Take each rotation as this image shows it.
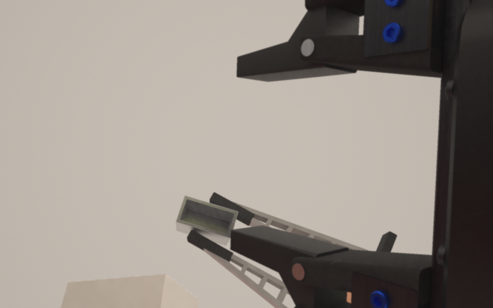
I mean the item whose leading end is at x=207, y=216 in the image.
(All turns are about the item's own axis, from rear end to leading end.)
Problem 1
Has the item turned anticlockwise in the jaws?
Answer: Yes
